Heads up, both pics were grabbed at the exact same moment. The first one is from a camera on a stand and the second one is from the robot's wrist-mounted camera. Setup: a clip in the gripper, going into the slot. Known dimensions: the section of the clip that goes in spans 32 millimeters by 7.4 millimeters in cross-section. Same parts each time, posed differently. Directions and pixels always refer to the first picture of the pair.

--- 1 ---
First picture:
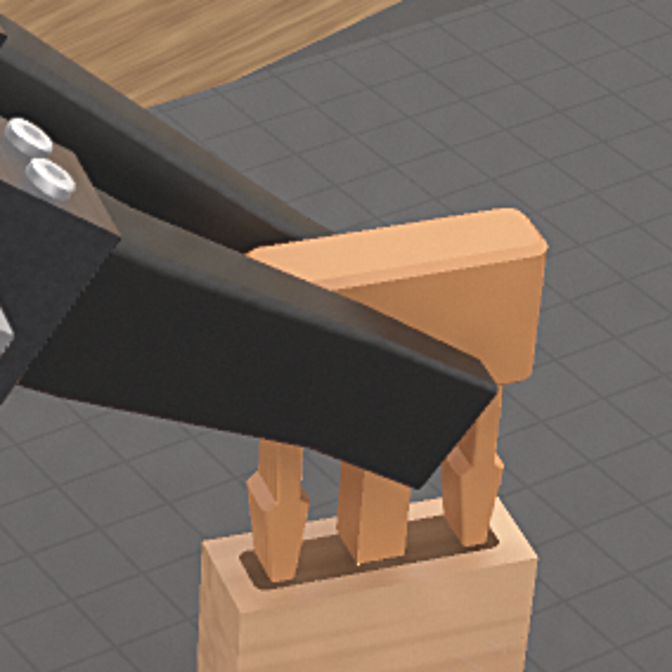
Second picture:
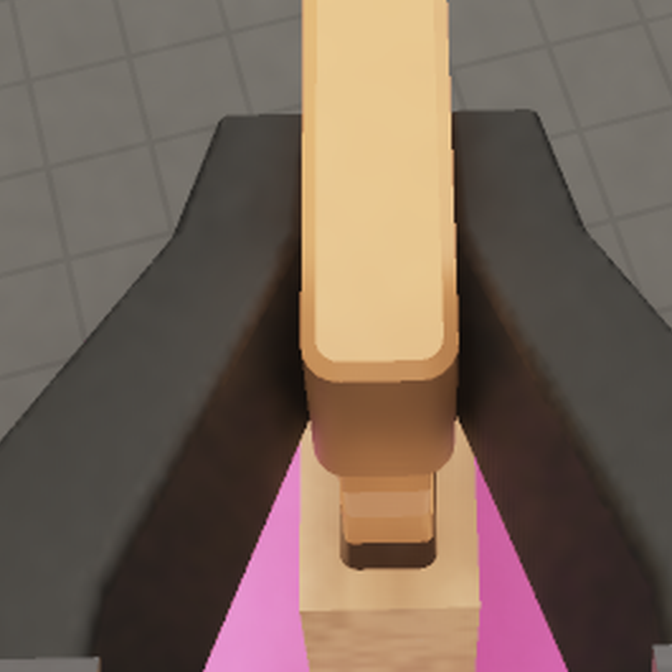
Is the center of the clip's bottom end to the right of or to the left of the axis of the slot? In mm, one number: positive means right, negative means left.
0
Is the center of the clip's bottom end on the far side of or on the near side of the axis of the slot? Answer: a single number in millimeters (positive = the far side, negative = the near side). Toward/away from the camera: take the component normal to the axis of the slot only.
0

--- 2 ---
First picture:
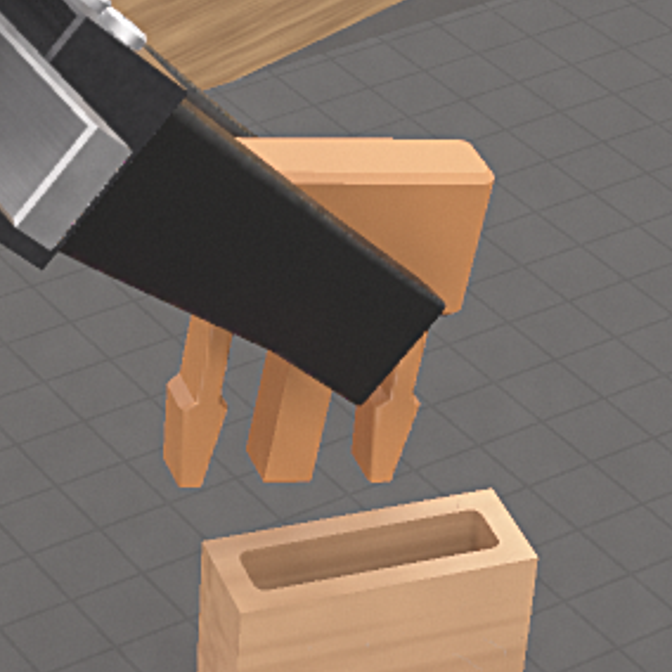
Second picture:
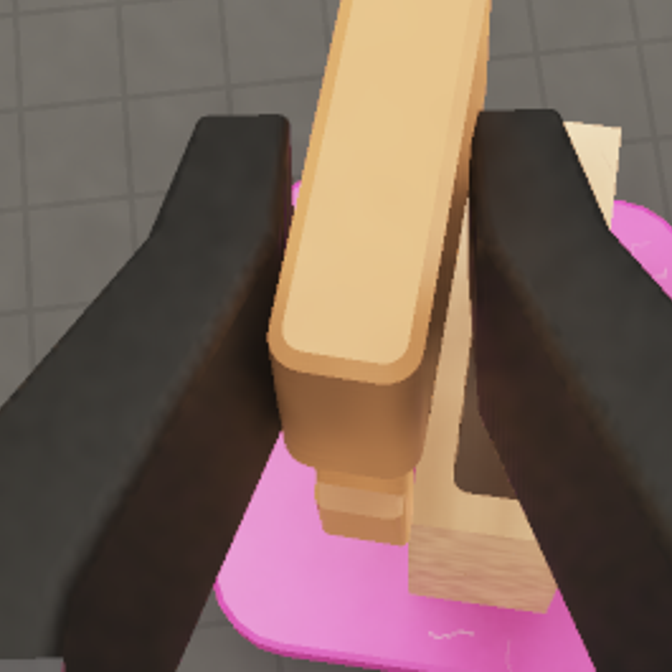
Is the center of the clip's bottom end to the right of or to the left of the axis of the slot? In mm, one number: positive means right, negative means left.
-12
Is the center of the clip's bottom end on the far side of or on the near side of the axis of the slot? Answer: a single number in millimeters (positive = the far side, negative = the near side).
6
